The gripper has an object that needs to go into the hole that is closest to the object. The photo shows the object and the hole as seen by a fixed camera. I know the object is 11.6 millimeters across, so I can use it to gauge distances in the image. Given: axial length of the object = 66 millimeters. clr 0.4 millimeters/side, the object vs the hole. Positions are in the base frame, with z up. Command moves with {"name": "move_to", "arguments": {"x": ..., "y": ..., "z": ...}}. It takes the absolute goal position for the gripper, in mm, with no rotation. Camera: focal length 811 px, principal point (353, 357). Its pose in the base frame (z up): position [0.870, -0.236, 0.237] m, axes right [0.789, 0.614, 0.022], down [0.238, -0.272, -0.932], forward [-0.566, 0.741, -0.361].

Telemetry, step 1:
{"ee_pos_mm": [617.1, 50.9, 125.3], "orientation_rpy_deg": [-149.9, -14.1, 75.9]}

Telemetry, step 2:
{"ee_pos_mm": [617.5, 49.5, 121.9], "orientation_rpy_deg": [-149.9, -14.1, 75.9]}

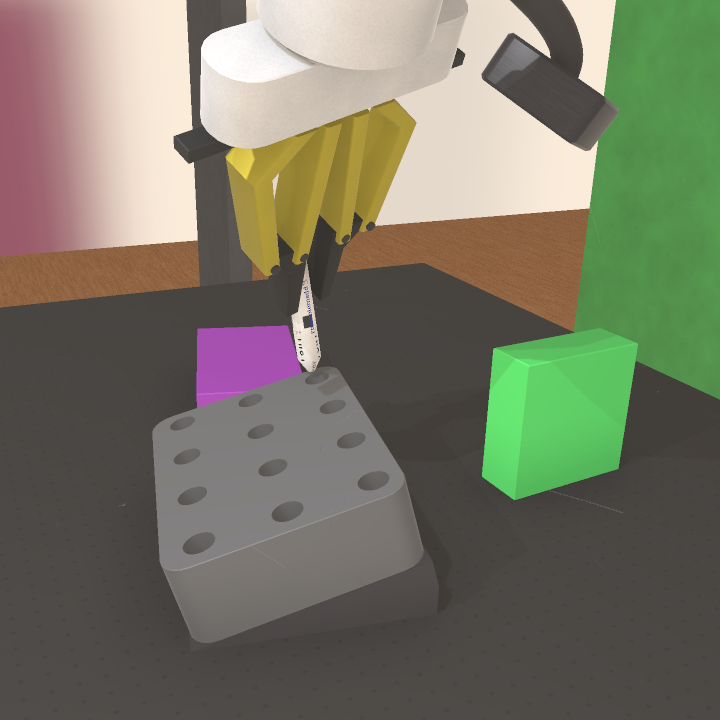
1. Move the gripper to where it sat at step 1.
{"name": "move_to", "arguments": {"x": 617.1, "y": 50.9, "z": 125.3}}
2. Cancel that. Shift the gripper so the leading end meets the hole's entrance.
{"name": "move_to", "arguments": {"x": 622.9, "y": 47.5, "z": 119.8}}
